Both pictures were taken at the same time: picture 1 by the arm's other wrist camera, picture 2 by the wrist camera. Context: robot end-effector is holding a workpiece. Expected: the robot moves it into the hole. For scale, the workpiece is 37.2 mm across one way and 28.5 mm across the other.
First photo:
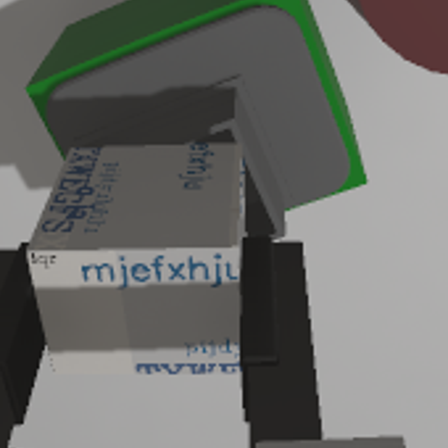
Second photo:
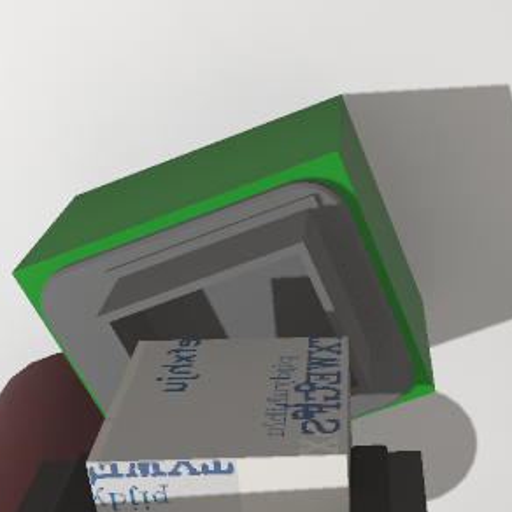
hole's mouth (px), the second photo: [238, 355]
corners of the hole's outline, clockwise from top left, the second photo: [108, 322], [298, 253], [359, 385], [183, 446]

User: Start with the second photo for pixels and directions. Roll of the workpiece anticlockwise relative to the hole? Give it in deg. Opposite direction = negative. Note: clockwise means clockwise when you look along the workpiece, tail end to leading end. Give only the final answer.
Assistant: -20

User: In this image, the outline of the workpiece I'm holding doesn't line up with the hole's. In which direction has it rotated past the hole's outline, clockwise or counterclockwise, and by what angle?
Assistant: Clockwise, 20°.

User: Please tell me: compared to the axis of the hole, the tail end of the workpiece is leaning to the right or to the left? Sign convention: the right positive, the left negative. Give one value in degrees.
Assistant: 1
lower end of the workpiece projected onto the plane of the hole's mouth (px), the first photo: [164, 184]
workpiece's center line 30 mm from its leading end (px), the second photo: [235, 498]
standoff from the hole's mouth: 9 mm

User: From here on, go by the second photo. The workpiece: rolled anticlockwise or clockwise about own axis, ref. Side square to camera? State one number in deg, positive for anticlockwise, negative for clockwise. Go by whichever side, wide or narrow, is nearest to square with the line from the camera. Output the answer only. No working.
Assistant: 14

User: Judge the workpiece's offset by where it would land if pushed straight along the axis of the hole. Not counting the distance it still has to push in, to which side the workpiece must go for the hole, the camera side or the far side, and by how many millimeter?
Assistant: To the camera side, 6 mm.

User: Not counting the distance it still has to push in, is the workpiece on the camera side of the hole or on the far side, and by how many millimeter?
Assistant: On the far side, 6 mm.
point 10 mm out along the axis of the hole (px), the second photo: [232, 379]
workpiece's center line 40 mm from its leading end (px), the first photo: [138, 314]
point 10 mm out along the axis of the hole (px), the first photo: [175, 231]
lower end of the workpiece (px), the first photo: [160, 203]
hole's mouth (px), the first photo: [178, 208]
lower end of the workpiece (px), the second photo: [251, 406]
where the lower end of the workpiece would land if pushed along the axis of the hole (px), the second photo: [256, 384]

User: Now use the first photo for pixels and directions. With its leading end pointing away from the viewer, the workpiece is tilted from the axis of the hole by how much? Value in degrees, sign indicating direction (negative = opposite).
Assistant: 0
